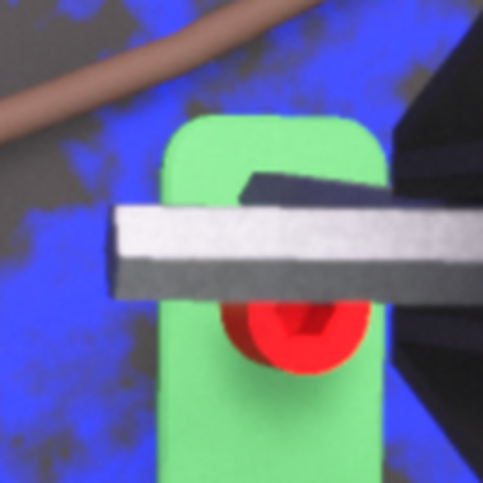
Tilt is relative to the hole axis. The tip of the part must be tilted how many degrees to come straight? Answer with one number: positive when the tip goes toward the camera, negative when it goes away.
+9°
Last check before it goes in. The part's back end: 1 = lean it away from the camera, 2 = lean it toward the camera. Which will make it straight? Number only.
1
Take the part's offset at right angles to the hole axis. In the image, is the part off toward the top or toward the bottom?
Top
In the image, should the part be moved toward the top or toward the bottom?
Bottom
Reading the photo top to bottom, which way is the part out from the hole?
Toward the top
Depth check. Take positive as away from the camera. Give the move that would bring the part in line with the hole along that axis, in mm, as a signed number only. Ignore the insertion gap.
+11.6
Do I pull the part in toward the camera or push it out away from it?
Push it out away from the camera, 11.6 mm.
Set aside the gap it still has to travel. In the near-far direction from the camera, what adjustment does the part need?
Move it farther from the camera.
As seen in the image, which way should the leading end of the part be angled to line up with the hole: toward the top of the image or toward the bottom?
bottom
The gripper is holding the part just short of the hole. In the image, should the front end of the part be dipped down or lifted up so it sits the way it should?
down
